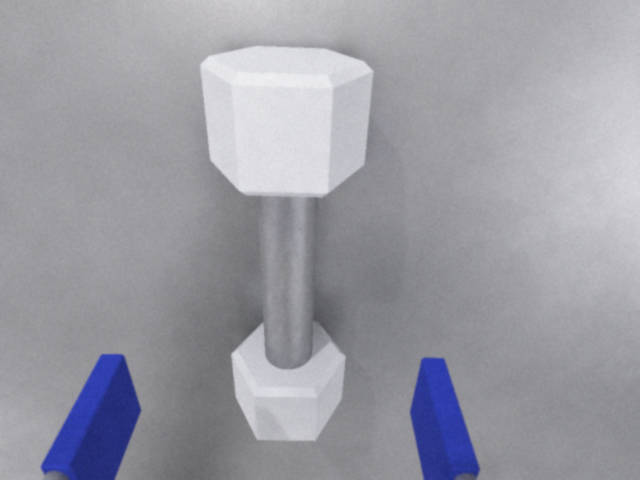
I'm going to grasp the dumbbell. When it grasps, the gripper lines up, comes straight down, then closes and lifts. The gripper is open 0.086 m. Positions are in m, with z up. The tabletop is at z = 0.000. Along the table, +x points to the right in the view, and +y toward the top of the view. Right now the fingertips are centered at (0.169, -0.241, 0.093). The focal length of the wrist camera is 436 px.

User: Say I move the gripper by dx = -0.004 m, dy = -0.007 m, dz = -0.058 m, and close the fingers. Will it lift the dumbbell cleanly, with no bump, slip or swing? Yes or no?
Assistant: No

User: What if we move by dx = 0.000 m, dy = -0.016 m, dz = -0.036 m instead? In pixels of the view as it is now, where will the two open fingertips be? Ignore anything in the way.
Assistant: (175, 336) and (393, 339)

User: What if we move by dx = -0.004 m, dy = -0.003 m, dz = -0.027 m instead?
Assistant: (150, 326) and (388, 329)

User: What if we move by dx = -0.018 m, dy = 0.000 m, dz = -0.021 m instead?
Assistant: (103, 332) and (351, 335)

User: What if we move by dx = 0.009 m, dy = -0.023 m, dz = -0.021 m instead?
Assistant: (191, 377) and (420, 379)
